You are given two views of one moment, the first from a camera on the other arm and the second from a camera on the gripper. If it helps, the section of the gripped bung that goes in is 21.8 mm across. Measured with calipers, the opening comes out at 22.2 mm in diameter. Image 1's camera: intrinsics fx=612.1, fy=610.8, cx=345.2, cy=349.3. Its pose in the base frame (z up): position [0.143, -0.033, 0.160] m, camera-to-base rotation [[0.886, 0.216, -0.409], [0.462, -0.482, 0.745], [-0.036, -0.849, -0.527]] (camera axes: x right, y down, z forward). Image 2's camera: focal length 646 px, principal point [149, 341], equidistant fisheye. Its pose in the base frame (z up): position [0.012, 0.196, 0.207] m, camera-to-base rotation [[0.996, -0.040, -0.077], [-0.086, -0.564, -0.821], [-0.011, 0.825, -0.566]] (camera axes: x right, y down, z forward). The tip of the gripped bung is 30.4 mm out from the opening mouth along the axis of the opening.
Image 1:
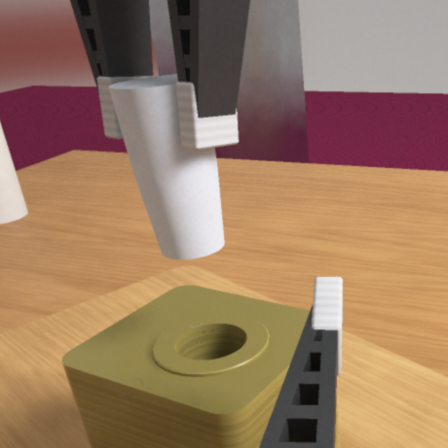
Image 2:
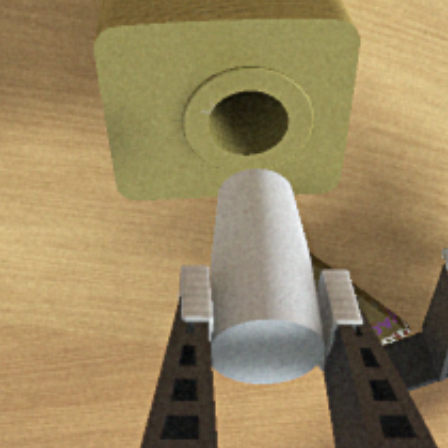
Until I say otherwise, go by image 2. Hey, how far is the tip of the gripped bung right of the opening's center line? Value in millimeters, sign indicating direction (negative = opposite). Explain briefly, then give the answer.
Tip at [255, 197], opening at [248, 124]
Gap along the axis ≈ 30.4 mm
Pushed straight in, it lands at [243, 121]
Its miss has a component of 4.4 px left
Scale that way ≈ 3.68 px/mm
Offset = 4.4 / 3.68 = 1.2 mm
So: -1.2
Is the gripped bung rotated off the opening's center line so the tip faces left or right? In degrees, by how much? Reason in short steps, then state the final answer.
Tip at [255, 197]
30 mm back along its center line: [262, 296]
If it were straight, that would be at [268, 295]
The difference has a component of 6.2 px left
At about 4.8 px/mm, that's 6.2 / 4.8 = 1.3 mm
Its rear end leans asin(1.3 / 30) = 2° that way, so its tip points right
So: right, 2 degrees
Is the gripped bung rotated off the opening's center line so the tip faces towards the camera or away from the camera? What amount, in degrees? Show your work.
If it were straight, the gripped bung would be seen about 43° from end-on
It's seen about 43° from end-on
Its rear end leans 43 - 43 = 0°
So: 0 degrees
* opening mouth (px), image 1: [211, 340]
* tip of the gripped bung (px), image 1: [193, 247]
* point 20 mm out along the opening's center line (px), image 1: [200, 282]
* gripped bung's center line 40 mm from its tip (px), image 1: [160, 98]
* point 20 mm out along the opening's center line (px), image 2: [256, 171]
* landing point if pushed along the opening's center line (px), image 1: [209, 338]
